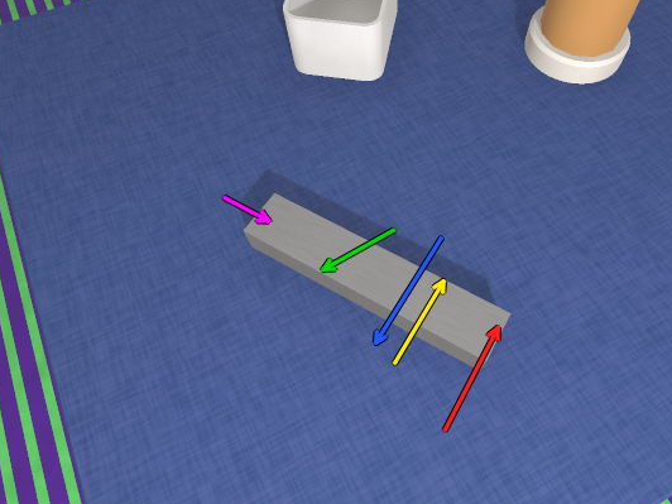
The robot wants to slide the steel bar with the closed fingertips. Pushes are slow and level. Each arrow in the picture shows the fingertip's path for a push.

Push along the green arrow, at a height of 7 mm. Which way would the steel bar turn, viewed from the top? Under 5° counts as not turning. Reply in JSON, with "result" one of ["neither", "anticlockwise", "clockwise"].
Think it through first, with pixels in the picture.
The push goes from [393, 230] to [323, 269].
In the picture, it goes mostly left.
The center of mass is at [372, 277].
The push's line passes above the center of mass.
Pushing left, above the center of mass, turns it counterclockwise.
Answer: {"result": "anticlockwise"}
